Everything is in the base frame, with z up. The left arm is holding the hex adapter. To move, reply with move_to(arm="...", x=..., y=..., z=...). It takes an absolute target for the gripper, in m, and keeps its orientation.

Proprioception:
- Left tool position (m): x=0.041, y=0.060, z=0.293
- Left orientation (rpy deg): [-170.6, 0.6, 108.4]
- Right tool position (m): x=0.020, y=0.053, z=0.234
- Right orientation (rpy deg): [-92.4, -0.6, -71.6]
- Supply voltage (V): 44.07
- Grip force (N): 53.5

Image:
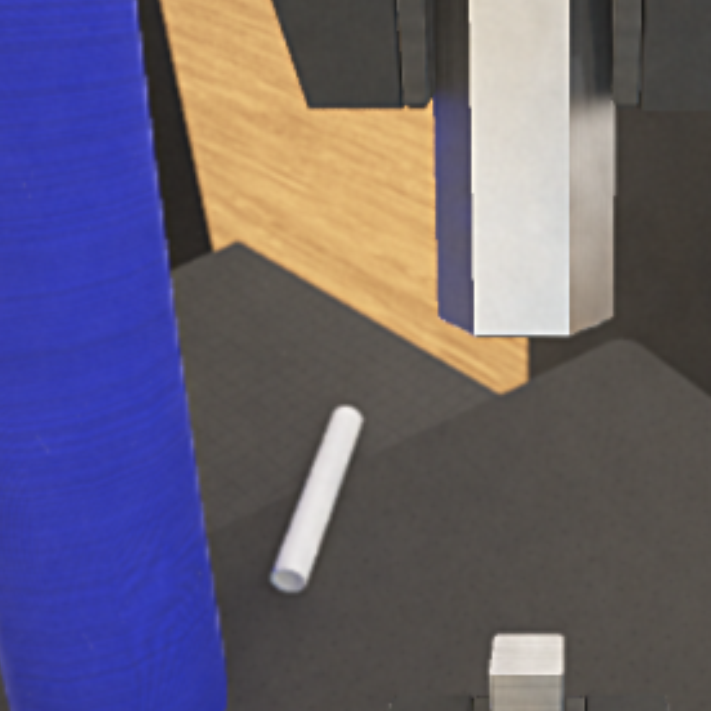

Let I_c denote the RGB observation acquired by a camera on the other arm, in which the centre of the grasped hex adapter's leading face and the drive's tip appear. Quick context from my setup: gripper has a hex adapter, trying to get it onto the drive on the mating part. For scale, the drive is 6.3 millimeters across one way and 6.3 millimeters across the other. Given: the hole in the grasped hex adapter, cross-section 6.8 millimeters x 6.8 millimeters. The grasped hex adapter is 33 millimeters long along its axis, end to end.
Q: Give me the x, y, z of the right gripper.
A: x=0.020, y=0.053, z=0.234
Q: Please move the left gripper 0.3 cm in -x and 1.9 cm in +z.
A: move_to(arm="left", x=0.038, y=0.060, z=0.312)
